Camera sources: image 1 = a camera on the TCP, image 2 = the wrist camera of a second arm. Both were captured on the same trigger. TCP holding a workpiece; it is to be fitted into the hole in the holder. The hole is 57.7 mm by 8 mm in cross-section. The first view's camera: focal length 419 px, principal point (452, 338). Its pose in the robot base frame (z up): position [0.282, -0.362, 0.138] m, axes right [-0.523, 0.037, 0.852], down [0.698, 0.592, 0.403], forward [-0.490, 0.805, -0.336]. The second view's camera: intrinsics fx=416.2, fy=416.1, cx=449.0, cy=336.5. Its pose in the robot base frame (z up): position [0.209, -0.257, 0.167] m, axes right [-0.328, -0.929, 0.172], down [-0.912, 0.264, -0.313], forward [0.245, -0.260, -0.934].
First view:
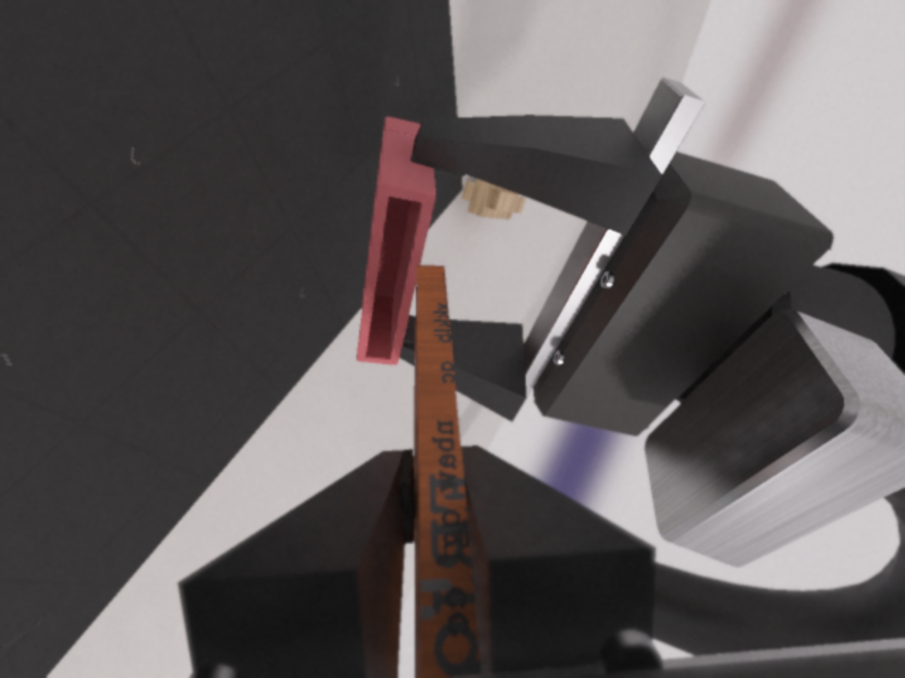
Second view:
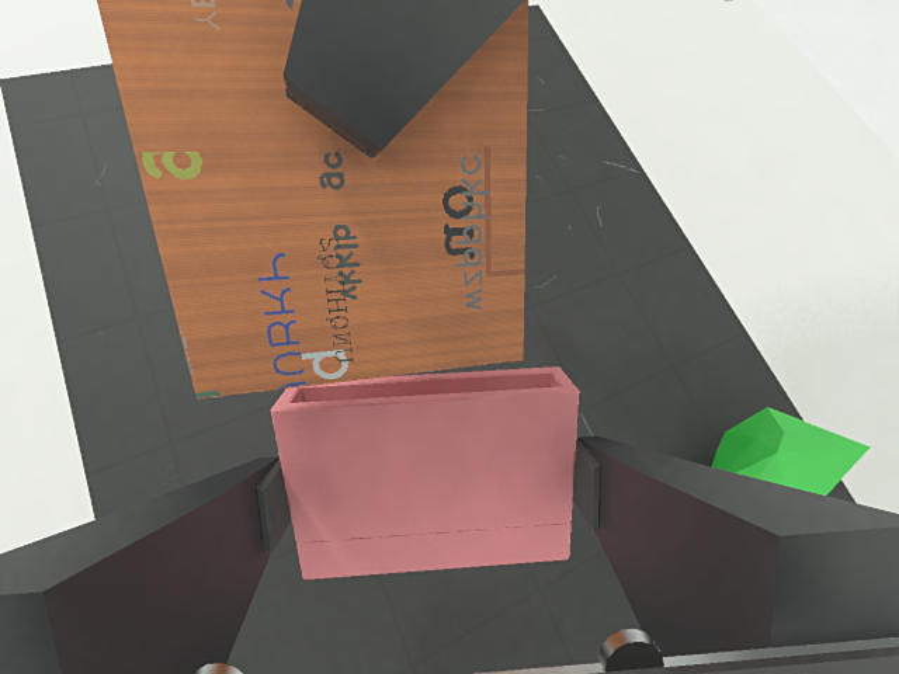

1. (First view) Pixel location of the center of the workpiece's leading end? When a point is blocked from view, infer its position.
(426, 344)
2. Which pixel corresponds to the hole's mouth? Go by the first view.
(389, 292)
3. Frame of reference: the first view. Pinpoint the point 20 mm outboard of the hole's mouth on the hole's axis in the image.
(386, 342)
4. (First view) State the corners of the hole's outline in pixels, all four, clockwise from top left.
(388, 197), (421, 203), (389, 359), (365, 357)
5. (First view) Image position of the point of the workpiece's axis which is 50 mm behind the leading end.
(432, 515)
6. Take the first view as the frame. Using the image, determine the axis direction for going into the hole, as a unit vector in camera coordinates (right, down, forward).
[-0.07, -0.72, 0.70]
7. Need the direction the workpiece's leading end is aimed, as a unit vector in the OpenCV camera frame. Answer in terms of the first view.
[-0.07, -0.72, 0.70]
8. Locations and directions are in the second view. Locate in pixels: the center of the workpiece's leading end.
(371, 371)
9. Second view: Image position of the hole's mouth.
(426, 386)
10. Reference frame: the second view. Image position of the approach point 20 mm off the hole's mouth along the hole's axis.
(421, 297)
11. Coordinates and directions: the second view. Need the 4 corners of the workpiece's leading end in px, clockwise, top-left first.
(210, 383), (510, 349), (523, 360), (196, 399)
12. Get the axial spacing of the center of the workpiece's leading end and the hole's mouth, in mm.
9.3 mm
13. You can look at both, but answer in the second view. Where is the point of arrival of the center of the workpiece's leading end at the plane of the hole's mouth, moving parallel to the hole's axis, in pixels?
(376, 416)
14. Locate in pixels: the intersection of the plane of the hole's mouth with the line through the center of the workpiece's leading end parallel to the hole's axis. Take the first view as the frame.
(425, 322)
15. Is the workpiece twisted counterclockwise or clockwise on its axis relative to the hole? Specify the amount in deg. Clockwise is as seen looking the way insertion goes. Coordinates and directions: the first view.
counterclockwise, 9 degrees
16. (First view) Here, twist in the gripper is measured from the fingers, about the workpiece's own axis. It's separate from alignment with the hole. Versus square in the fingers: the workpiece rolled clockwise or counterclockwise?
clockwise
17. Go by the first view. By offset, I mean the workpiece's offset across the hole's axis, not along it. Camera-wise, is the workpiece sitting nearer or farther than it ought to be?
farther
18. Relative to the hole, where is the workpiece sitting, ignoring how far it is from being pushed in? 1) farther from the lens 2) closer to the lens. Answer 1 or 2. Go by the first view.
1
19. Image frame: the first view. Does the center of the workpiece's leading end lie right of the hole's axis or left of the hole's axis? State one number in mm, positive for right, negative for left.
10.9
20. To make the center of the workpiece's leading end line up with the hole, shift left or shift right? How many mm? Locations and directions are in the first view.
left, 10.9 mm
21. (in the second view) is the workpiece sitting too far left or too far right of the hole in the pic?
too far left
